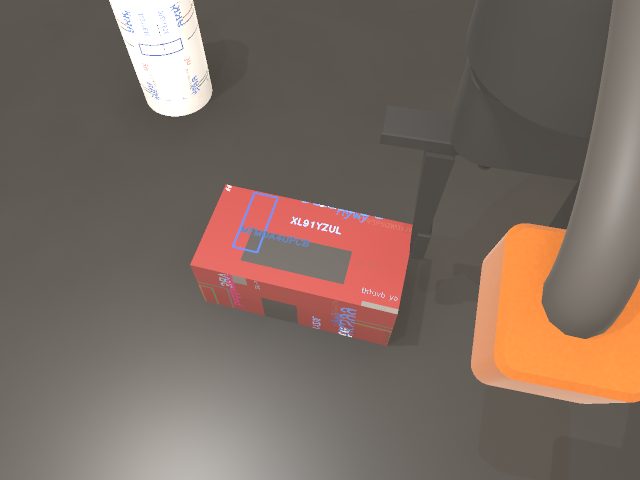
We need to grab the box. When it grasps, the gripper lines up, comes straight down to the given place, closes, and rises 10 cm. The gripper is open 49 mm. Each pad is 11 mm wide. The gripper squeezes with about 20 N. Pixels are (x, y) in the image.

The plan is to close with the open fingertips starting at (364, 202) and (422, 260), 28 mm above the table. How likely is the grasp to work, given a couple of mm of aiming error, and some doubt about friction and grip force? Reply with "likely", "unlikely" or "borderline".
unlikely
